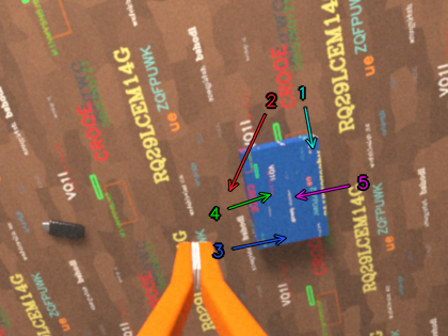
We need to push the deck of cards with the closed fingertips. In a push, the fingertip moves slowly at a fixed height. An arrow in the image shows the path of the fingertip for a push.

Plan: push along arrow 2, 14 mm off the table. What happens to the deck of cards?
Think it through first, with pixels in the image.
The push goes from (265, 114) to (230, 190).
In the image, it goes mostly down.
The center of mass is at (283, 192).
The push's line passes left of the center of mass.
Pushing down, left of the center of mass, turns it counterclockwise.
Answer: It slides, and turns counterclockwise by about 35° (seen from above).
